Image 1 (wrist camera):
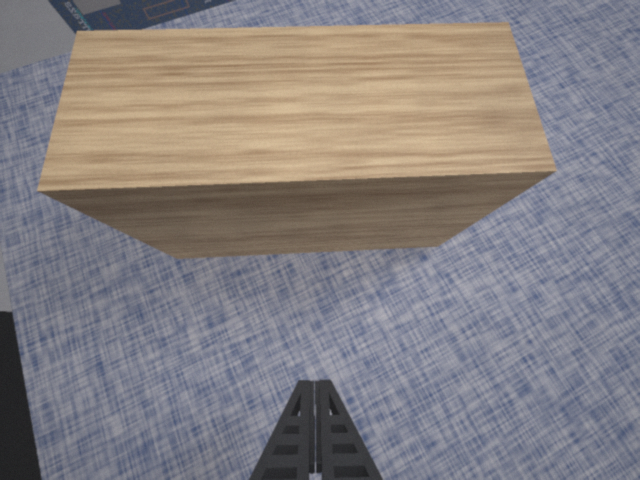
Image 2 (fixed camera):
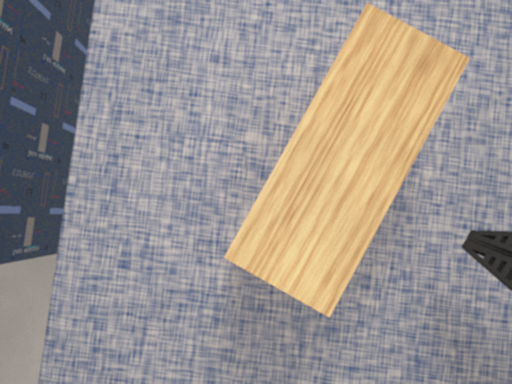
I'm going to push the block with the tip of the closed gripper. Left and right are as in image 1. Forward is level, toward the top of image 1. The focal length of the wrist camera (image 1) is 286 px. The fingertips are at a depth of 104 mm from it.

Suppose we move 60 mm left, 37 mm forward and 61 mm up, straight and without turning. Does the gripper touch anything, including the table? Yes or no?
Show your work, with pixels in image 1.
Path of the gripper's tip: [314, 384] to [6, 236]
Height above the table: 47 mm to 108 mm
Nothing is in the way.
Answer: No

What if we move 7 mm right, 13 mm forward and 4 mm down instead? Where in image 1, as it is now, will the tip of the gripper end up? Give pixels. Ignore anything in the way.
[333, 345]
